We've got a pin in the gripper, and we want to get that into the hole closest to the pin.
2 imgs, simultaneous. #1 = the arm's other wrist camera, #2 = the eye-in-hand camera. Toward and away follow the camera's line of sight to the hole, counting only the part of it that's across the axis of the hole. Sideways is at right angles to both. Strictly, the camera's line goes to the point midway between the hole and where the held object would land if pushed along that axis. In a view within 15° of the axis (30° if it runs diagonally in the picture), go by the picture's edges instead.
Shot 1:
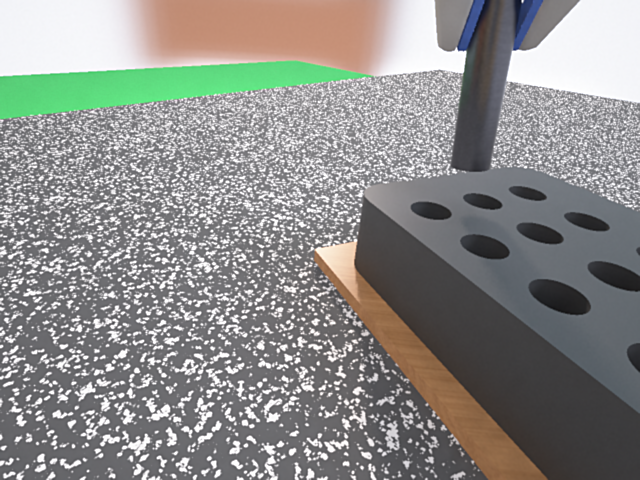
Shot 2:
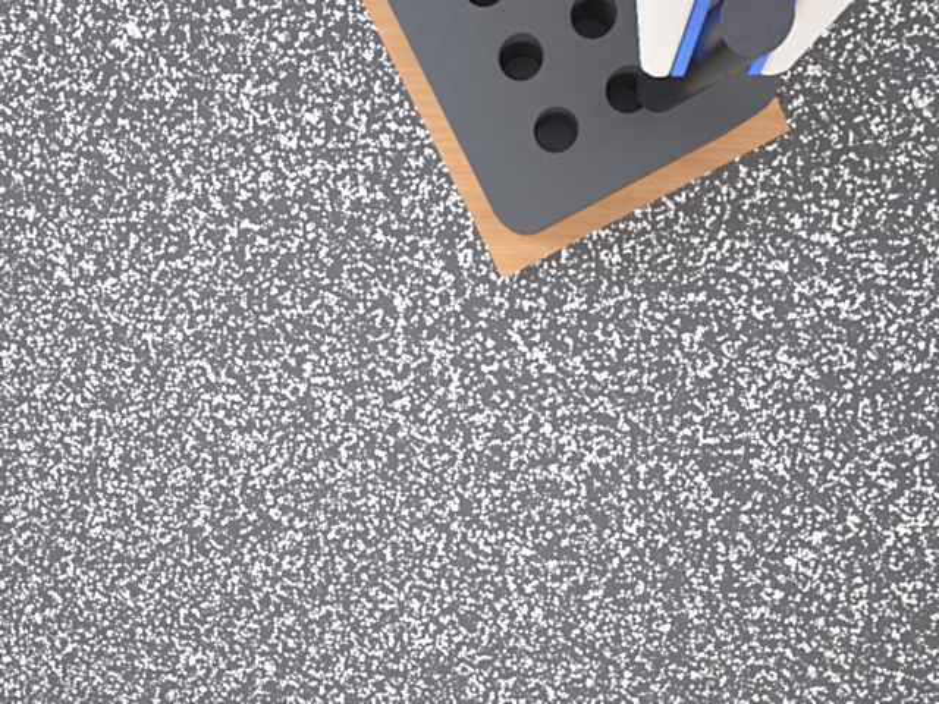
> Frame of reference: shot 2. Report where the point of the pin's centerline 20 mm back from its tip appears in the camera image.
(698, 59)
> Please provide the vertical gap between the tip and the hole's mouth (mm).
8.0
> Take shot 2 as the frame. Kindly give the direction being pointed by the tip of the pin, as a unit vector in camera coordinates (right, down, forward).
[0.03, -0.23, 0.97]
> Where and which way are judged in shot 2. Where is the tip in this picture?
(660, 87)
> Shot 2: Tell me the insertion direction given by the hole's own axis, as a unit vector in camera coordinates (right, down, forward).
[0.11, -0.16, 0.98]
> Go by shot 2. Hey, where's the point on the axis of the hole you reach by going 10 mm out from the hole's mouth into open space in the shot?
(637, 74)
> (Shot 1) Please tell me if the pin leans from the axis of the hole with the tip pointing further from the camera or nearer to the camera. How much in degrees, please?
2° nearer
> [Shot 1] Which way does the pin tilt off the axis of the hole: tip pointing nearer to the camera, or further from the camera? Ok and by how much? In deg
2° nearer
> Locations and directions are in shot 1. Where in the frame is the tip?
(469, 166)
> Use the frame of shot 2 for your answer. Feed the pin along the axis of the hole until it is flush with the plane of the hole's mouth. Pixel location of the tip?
(652, 98)
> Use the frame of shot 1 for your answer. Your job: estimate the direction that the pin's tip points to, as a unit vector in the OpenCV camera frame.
[0.01, 0.89, 0.46]
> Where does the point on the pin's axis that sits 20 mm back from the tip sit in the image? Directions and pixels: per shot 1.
(484, 77)
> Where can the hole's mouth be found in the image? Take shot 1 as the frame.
(482, 201)
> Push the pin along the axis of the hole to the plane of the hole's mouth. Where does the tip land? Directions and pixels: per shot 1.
(461, 196)
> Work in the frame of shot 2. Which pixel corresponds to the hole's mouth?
(628, 89)
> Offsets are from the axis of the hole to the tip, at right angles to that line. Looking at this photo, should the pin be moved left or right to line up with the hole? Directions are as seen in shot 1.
It should be moved right.
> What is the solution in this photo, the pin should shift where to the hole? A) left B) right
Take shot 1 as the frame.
B
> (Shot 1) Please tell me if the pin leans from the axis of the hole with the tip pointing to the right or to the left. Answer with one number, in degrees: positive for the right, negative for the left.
6
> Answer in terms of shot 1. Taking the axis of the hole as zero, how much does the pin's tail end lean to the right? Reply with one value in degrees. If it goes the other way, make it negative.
-6
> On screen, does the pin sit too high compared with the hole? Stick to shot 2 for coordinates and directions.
No
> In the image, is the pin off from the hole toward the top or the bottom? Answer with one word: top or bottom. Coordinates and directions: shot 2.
bottom
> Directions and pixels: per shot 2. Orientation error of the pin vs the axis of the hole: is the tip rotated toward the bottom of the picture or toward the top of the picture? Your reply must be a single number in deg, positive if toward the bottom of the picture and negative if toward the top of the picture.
-4
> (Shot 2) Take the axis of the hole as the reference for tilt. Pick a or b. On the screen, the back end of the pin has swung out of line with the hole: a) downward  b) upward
a
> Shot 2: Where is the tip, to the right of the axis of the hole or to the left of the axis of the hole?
right
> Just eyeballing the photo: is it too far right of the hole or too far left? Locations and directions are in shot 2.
It's too far right.
